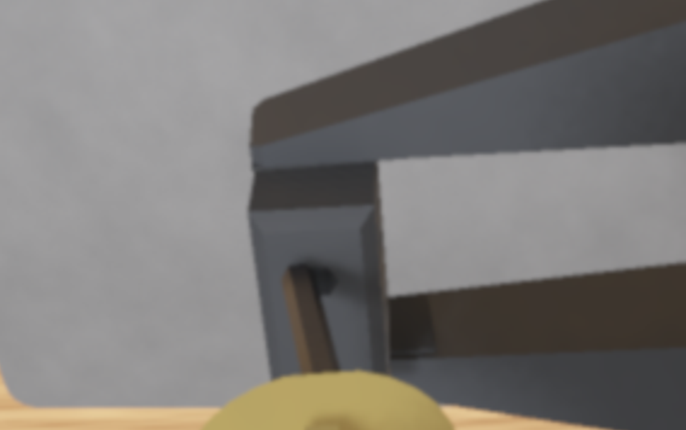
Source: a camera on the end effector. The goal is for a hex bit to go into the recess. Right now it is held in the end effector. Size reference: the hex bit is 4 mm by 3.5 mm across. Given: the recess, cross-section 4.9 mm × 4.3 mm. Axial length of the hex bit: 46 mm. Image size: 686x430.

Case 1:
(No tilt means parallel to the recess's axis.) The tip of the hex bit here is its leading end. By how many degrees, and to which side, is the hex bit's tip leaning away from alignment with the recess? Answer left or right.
10 degrees, left
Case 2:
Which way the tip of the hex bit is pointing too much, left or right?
It points too much to the left.
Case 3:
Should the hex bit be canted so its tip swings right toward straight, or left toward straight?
Right
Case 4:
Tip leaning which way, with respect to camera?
Away from the camera.
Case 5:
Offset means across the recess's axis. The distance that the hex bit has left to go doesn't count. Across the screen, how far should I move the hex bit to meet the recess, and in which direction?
2.5 mm to the right
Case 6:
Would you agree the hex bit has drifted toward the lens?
Yes
